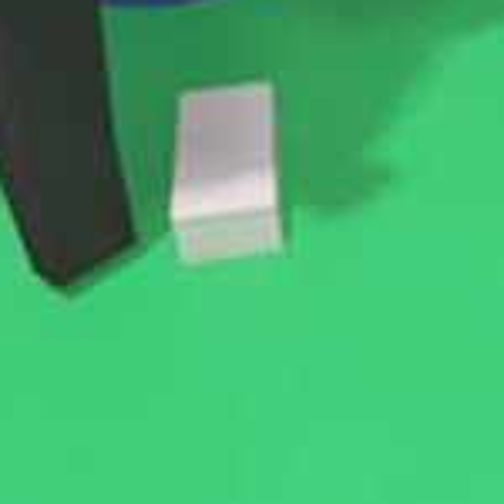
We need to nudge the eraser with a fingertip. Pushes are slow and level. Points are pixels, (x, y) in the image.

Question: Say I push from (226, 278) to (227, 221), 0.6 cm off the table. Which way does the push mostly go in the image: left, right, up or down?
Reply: up

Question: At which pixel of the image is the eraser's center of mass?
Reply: (229, 167)

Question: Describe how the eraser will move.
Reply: It slides along with almost no turn.
